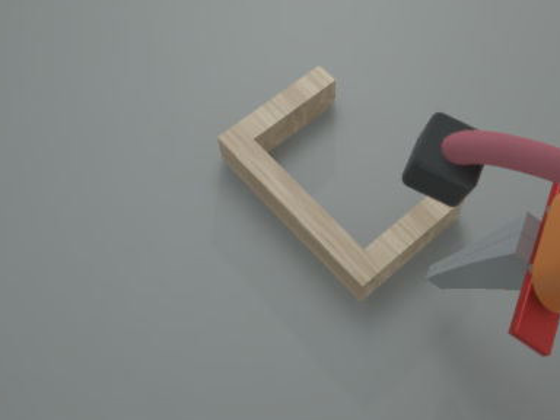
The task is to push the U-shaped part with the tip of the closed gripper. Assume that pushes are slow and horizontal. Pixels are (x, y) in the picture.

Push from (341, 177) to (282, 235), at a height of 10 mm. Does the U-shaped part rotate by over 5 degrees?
No
